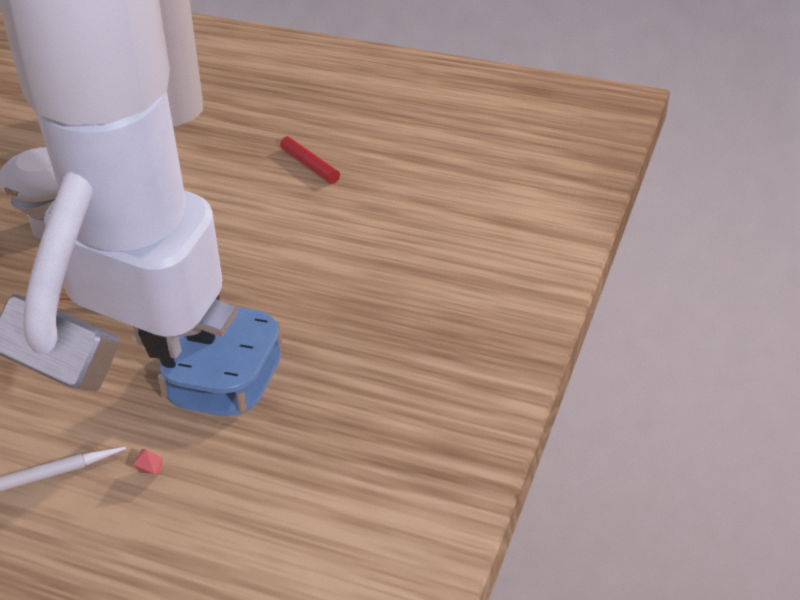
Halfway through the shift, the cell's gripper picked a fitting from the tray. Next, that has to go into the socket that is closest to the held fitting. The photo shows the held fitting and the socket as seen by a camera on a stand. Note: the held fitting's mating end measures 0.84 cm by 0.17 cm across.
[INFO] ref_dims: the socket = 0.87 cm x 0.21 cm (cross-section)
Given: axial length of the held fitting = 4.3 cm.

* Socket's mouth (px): (184, 365)
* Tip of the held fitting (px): (170, 367)
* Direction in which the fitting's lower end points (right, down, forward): [0.04, 0.51, 0.86]
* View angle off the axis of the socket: 49°
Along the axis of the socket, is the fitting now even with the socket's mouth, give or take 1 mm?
Yes
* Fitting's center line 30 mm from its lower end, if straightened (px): (163, 327)
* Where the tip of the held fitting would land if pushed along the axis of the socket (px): (170, 367)
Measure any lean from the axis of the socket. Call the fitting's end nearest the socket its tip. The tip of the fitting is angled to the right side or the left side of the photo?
It is angled to the right side.
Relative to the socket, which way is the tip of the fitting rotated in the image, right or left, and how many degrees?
Right, 7 degrees
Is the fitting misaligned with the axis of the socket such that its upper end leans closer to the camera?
Yes
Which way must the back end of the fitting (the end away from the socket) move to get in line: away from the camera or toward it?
Away from the camera
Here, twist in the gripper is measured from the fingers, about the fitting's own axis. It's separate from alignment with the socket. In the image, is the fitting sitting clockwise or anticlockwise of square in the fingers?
anticlockwise
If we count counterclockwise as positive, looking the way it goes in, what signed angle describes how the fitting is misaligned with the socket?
10°
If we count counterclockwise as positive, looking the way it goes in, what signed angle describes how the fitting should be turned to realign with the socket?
-10°
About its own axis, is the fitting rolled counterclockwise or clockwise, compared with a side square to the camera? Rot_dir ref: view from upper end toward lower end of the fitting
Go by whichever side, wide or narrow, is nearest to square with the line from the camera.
Clockwise
